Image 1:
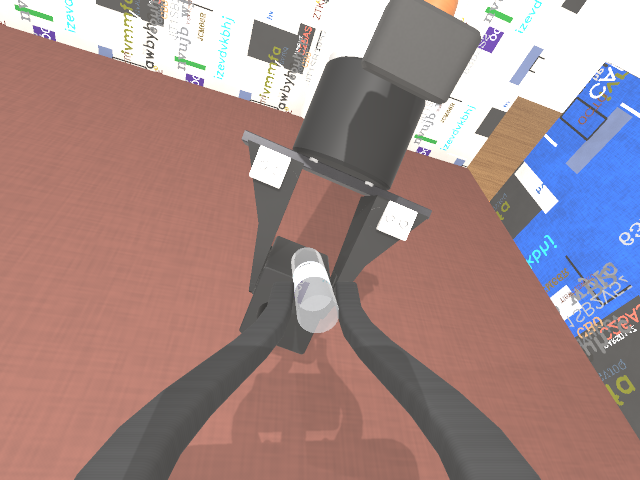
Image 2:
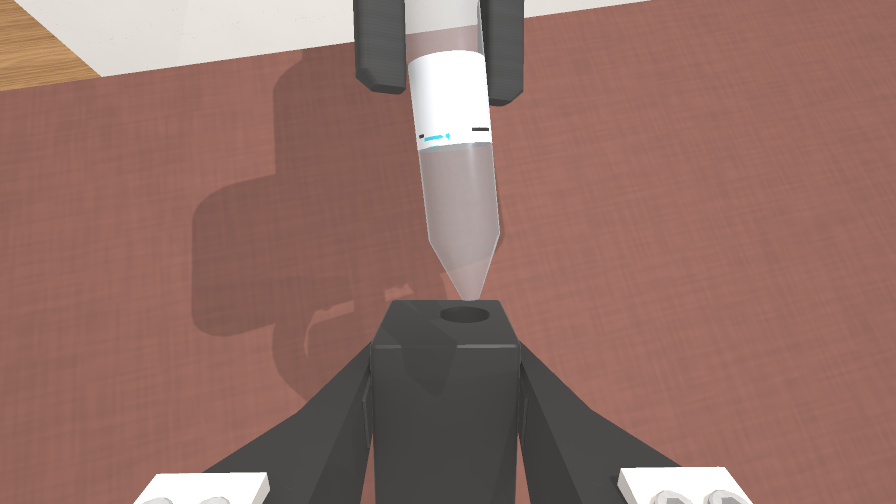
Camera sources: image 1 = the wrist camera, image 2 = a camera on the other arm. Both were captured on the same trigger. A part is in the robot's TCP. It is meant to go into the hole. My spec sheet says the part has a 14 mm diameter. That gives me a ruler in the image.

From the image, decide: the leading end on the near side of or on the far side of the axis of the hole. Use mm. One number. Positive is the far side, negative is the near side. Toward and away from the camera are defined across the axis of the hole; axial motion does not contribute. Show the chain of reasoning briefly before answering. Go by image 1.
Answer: Image 1: leading end at (304, 252), hole at (271, 315)
Image 2: leading end at (470, 298), hole at (464, 314)
Let g be the gap along the axis, d the offset away from image 1's camera, and s the offset to the right in image 1
s ≈ 10.4 mm
In image 1 it looks -32.2 mm out along the axis: 0.48 g + 0.88 d - 0.05 s = -32.2
In image 2 it looks 3.2 mm out along the axis: 0.95 g + 0.3 d - 0.08 s = 3.2
Solving: g = 18.9 mm, d = -46.3 mm
Final answer: -46.3
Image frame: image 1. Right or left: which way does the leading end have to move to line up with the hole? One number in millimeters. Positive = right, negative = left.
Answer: -10.4
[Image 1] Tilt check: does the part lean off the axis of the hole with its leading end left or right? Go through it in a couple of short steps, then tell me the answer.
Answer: Leading end at (304, 252)
50 mm back along its center line: (315, 301)
If it were straight, that would be at (300, 297)
The difference has a component of 15.9 px right
At about 2.86 px/mm, that's 15.9 / 2.86 = 5.6 mm
Its rear end leans asin(5.6 / 50) = 6° that way, so its leading end points left
Final answer: left
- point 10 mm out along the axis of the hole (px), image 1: (269, 324)
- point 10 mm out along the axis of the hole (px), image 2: (464, 284)
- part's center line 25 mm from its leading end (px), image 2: (457, 172)
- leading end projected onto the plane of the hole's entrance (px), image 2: (469, 386)
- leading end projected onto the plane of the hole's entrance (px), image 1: (305, 241)
